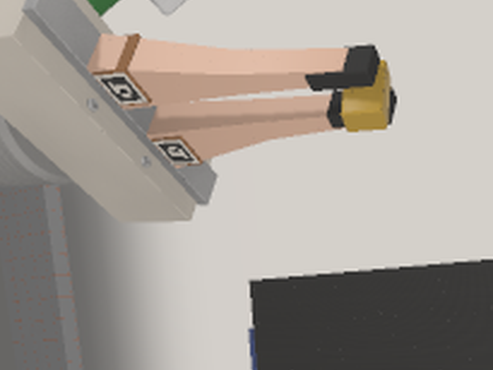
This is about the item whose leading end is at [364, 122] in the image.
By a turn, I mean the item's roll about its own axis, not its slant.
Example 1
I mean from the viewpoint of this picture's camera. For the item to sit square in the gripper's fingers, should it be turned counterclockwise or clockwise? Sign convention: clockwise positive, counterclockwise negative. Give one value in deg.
-7
